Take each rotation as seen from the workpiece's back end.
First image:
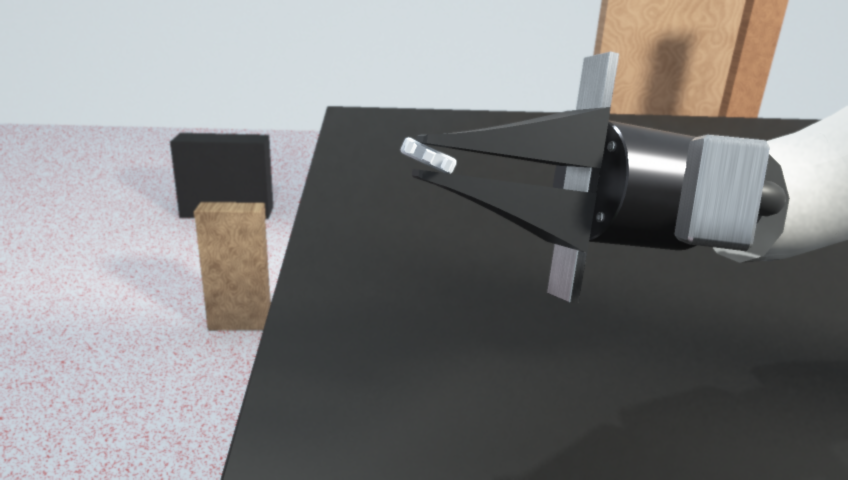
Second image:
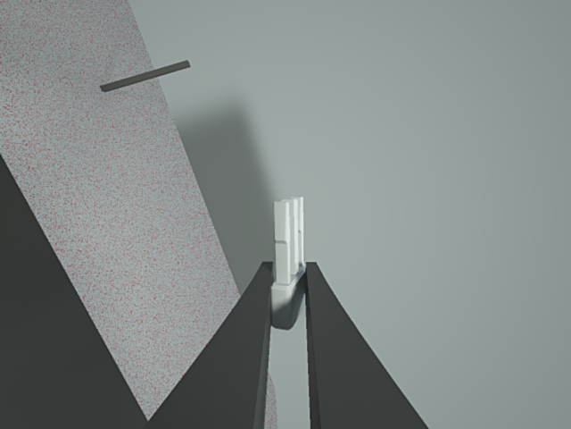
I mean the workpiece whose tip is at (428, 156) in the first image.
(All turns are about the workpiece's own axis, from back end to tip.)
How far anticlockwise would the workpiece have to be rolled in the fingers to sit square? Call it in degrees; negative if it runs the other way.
-17

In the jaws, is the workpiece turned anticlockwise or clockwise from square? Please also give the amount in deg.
Anticlockwise, 17°

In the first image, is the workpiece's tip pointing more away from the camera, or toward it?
Toward
